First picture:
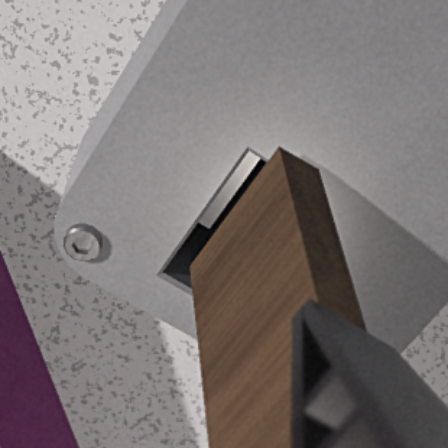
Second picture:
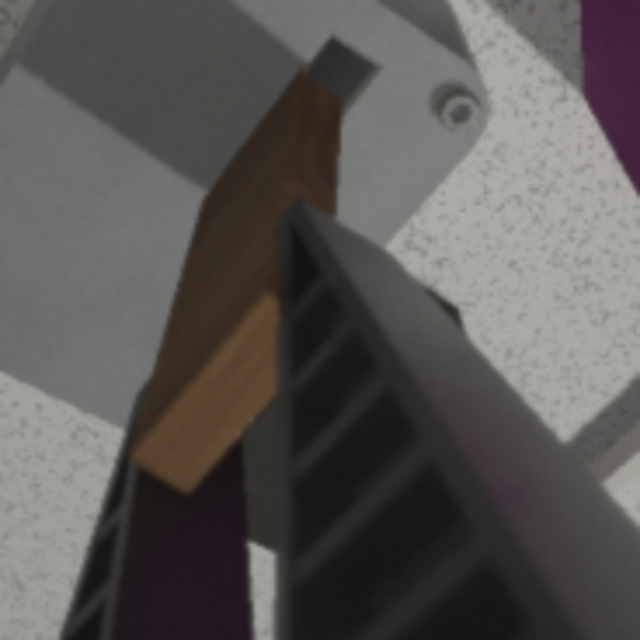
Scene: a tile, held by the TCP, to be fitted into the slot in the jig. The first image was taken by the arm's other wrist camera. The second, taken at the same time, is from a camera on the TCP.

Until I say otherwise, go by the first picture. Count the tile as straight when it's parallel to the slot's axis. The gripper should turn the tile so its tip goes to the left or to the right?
So the tip goes to the right.
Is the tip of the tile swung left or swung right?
It's swung left.
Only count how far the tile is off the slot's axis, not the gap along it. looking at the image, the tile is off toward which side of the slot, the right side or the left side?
the right side
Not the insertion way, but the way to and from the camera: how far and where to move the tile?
3 mm farther from the camera
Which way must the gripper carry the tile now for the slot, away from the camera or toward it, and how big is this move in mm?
Away from the camera, 3 mm.
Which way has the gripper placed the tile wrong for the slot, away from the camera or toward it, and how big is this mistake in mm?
Toward the camera, 3 mm.
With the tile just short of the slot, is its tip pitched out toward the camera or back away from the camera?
Out toward the camera
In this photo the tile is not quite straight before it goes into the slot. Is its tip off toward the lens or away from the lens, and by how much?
Toward the lens, 5.4°
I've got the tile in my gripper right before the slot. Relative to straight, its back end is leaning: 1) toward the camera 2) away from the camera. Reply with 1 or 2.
2
